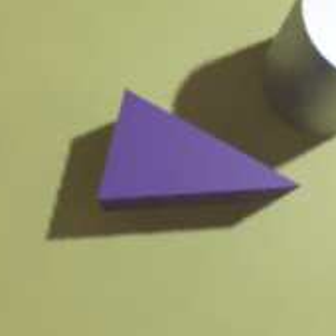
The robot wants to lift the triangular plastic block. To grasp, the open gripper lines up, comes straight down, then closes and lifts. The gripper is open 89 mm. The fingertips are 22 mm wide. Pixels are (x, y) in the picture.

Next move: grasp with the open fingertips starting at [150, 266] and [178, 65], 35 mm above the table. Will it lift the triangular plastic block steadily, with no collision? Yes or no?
Yes
